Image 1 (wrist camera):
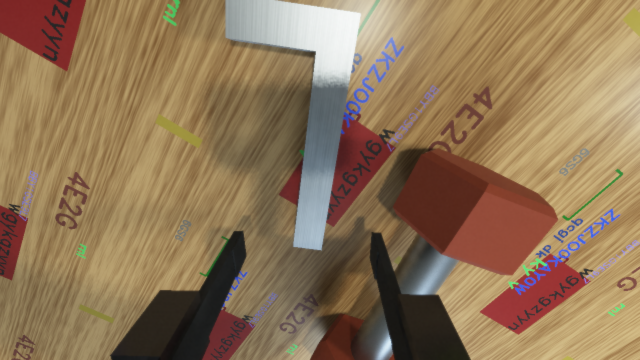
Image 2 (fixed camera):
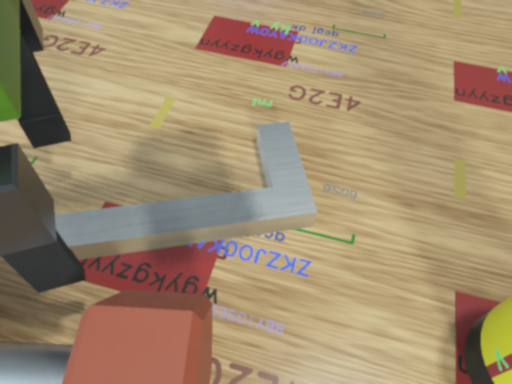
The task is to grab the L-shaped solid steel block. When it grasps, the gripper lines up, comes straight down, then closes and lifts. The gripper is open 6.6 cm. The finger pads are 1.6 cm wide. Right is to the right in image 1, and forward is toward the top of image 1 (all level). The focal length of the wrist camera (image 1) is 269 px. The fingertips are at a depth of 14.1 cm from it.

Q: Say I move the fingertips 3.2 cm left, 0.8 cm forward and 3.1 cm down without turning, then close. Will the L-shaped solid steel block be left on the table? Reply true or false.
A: true
